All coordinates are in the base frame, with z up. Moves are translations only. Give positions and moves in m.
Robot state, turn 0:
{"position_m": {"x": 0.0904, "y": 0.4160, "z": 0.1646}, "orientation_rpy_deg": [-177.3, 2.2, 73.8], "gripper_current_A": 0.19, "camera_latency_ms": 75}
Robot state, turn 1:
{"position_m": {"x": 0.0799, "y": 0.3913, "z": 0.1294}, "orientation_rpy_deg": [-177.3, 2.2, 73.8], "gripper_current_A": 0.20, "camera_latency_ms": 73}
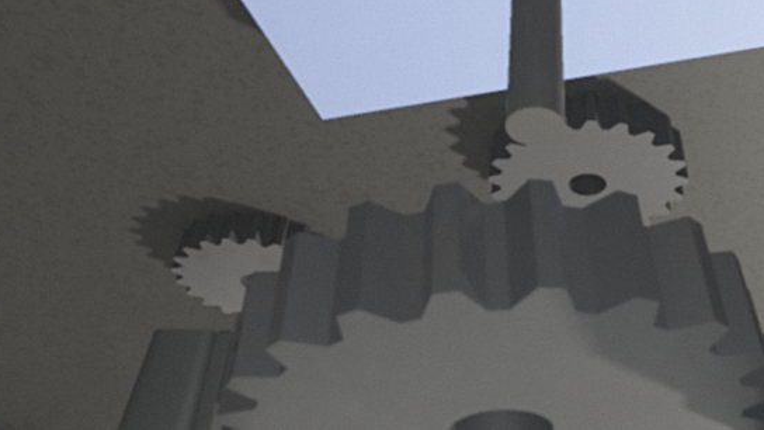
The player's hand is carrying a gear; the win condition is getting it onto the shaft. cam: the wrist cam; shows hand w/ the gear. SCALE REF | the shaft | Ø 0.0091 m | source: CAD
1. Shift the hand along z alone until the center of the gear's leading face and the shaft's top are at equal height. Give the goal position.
{"x": 0.0799, "y": 0.3913, "z": 0.0925}
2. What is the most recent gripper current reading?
0.20 A
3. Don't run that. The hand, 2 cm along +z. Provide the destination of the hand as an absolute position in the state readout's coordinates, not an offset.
{"x": 0.0799, "y": 0.3913, "z": 0.1494}
